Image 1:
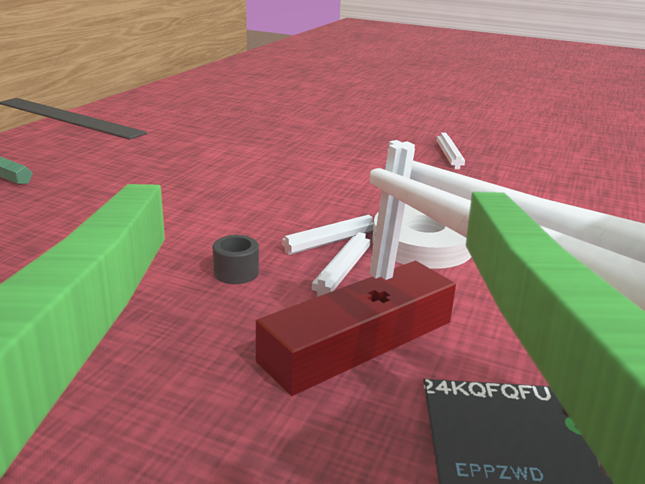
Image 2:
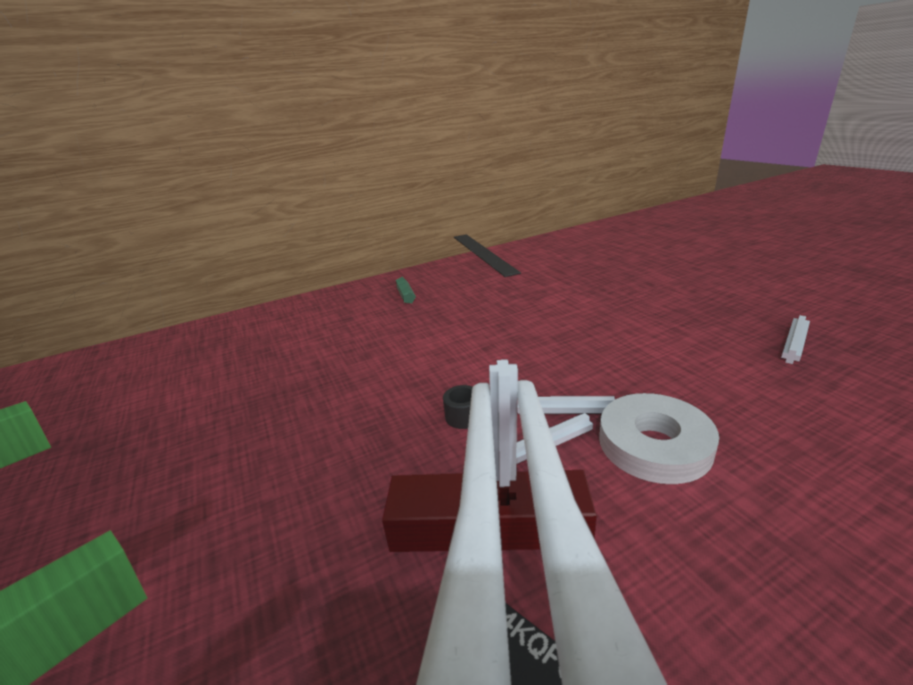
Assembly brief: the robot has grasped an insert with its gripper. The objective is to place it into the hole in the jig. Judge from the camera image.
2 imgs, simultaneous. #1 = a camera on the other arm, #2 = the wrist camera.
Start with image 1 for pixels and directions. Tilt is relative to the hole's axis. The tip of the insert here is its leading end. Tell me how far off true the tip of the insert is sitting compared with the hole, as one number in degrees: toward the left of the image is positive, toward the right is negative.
3°

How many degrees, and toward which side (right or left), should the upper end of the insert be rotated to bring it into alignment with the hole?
3° to the left
